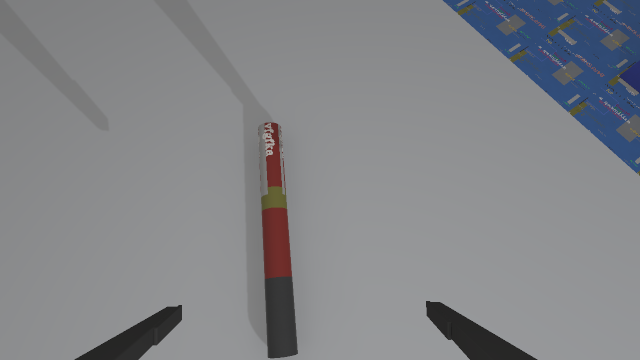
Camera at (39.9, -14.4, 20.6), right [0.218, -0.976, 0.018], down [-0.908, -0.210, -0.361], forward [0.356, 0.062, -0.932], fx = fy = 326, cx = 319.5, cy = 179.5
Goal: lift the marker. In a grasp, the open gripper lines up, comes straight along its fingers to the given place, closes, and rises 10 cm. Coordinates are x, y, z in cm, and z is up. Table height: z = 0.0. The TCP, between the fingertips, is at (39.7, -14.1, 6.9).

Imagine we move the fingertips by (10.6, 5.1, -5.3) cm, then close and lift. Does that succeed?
No.

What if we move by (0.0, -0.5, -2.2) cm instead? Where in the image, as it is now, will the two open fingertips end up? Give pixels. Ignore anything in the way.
(211, 314) and (421, 310)
